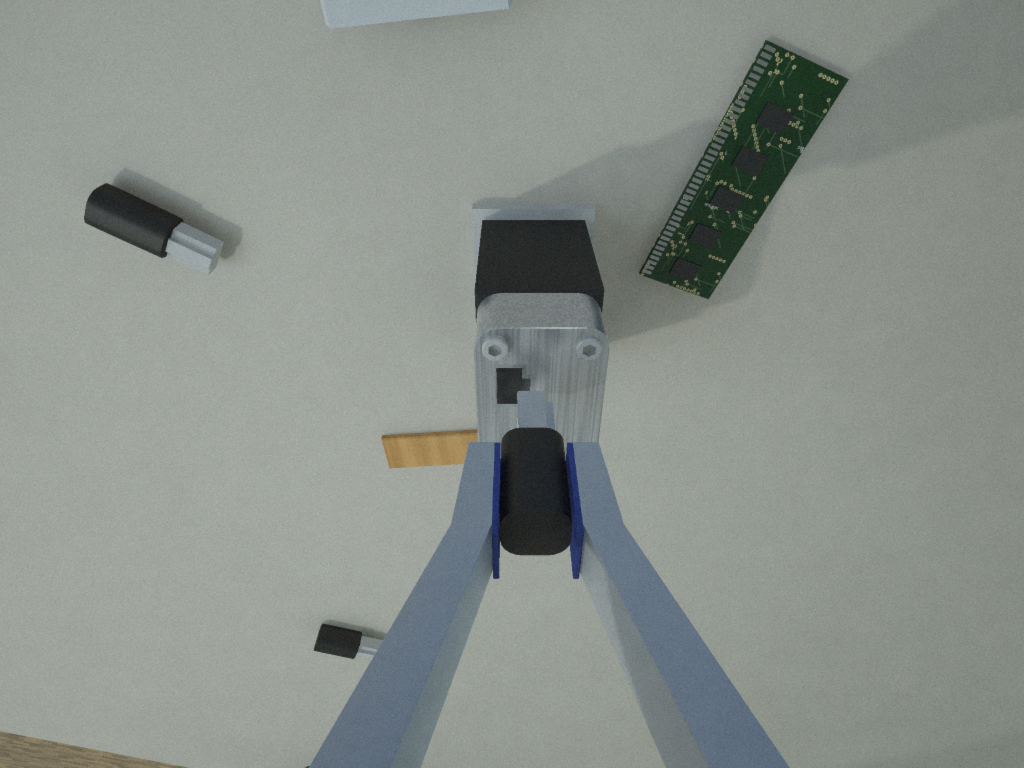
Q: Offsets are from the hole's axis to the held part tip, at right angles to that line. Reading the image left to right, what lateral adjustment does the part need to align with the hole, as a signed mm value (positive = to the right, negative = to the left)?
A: -5.4 mm
